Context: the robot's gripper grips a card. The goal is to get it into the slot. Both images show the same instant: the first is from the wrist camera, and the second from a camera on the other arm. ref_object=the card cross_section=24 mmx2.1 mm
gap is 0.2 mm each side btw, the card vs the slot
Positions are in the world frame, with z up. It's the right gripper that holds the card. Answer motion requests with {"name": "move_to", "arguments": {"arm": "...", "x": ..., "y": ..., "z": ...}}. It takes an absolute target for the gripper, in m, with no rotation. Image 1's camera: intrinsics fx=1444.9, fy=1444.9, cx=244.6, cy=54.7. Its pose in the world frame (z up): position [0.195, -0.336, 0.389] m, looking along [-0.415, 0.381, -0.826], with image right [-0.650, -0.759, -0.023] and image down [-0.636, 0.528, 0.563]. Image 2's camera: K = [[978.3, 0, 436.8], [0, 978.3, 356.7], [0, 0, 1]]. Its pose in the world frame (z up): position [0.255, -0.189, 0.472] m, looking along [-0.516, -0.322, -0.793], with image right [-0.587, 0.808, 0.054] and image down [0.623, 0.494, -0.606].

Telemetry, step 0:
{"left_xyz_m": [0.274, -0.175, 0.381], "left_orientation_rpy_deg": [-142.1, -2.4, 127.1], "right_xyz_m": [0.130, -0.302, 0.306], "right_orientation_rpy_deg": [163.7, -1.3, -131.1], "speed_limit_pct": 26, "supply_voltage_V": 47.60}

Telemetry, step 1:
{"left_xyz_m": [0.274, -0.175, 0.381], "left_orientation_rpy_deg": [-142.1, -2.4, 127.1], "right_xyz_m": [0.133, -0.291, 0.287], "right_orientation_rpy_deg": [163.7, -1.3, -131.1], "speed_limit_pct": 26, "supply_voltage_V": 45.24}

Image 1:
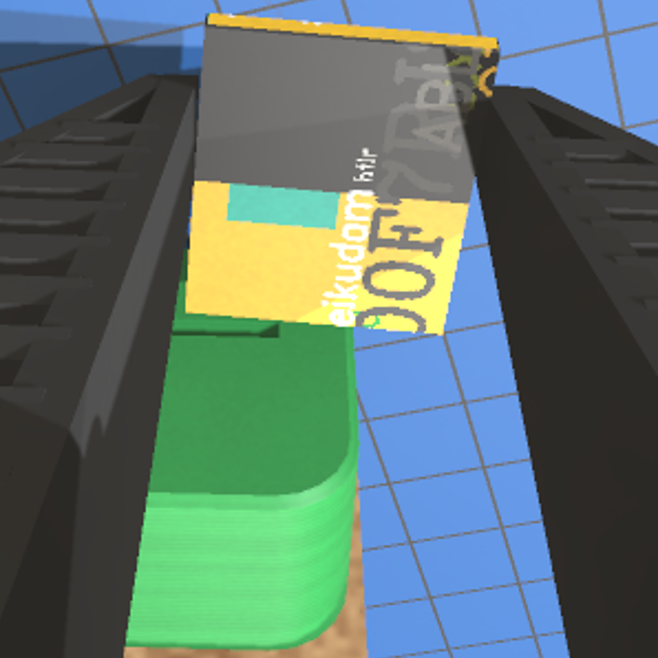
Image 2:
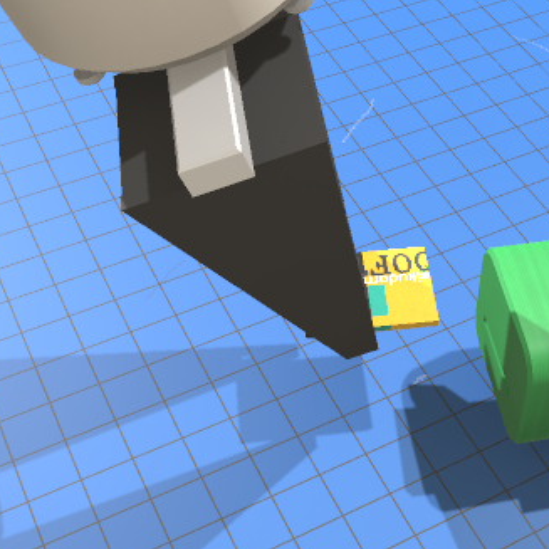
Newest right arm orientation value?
[163.7, -1.3, -131.1]
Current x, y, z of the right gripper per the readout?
[0.133, -0.291, 0.287]
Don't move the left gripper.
{"name": "move_to", "arguments": {"arm": "left", "x": 0.274, "y": -0.175, "z": 0.381}}
